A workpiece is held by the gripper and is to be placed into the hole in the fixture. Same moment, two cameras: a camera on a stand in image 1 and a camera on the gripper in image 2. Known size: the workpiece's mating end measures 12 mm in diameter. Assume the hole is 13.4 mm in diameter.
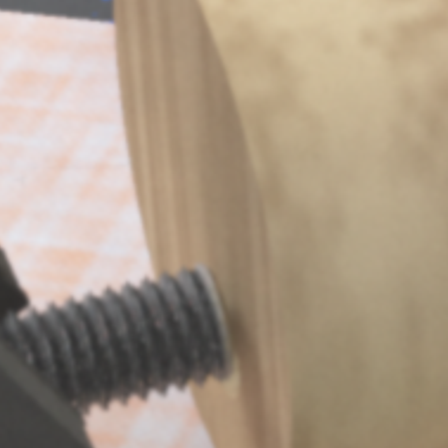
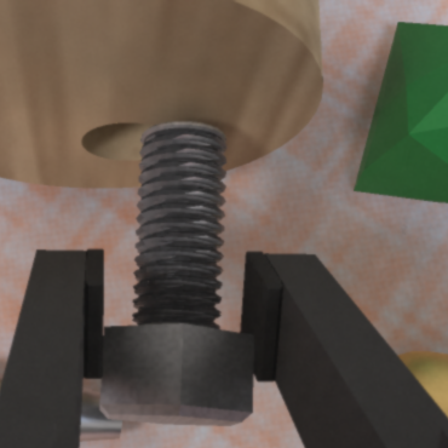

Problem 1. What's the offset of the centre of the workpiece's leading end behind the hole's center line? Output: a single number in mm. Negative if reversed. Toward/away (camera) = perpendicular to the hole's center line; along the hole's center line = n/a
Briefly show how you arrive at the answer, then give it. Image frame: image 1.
Image 1: leading end at [217, 320], hole at [218, 331]
Image 2: leading end at [183, 136], hole at [127, 142]
Let g be the gap along the axis, d the offset away from image 1's camera, and s the offset downward in image 1
s ≈ -1.0 mm
In image 1 it looks -0.2 mm out along the axis: 0.98 g + 0.21 d = -0.2
In image 2 it looks 7.7 mm across the axis (right is positive): -0.83 d + 0.56 s = 7.7
Solving: g = 1.9 mm, d = -10.0 mm
Answer: -10.0
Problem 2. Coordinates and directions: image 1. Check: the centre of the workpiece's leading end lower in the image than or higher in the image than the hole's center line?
higher
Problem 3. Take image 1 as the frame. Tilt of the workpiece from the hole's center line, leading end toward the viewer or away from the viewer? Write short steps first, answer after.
If it were straight, the workpiece would be seen about 78° from end-on
It's seen about 82° from end-on
Its tail end leans 82 - 78 = 4° away from the viewer, so its leading end points toward the viewer
Answer: toward
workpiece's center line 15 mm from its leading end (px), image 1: [68, 358]
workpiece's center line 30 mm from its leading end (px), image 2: [174, 353]
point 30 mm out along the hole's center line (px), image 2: [125, 346]
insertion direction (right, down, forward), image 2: [0.02, -0.97, 0.25]
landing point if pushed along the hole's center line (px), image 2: [183, 123]
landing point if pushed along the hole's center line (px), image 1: [236, 315]
